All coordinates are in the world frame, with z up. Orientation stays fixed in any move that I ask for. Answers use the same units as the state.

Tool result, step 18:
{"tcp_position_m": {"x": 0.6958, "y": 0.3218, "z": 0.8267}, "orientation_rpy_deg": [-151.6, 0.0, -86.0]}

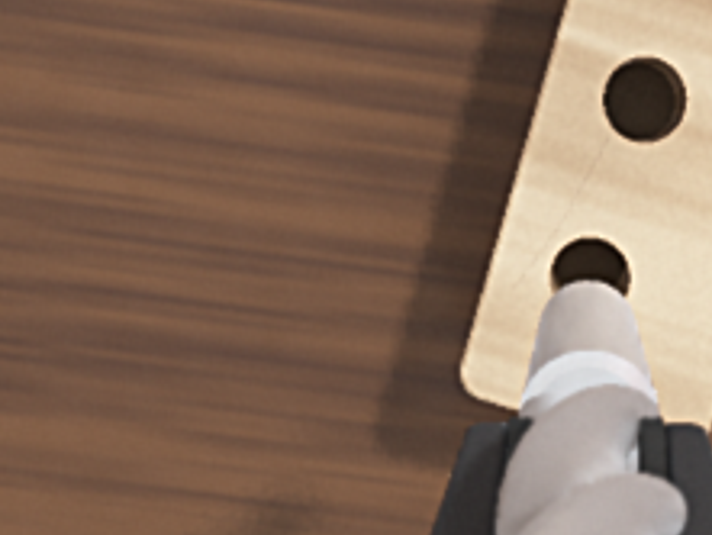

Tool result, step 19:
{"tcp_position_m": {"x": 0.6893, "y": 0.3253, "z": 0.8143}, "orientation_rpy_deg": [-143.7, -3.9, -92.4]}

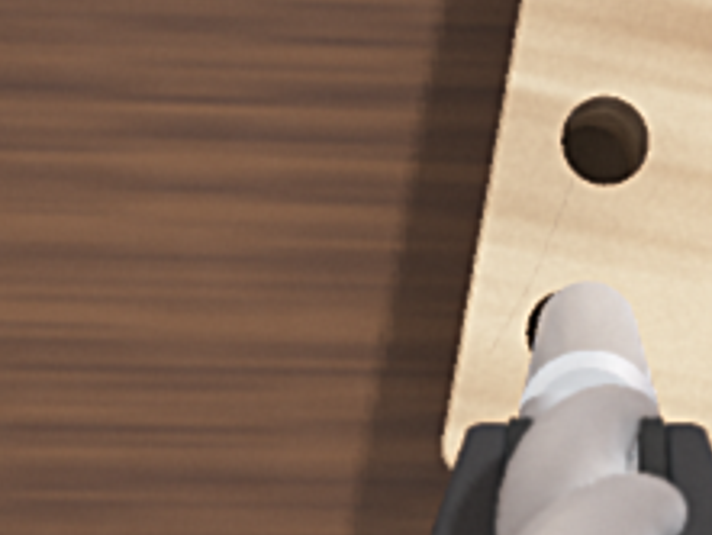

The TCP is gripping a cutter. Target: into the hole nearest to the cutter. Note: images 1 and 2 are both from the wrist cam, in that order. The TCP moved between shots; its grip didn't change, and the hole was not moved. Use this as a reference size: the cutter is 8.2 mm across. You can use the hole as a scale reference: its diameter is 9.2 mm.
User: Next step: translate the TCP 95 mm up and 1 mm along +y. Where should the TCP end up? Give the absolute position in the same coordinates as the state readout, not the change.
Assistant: {"x": 0.6893, "y": 0.3263, "z": 0.9093}

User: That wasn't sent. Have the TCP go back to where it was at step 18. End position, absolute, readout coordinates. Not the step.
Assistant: {"x": 0.6958, "y": 0.3218, "z": 0.8267}
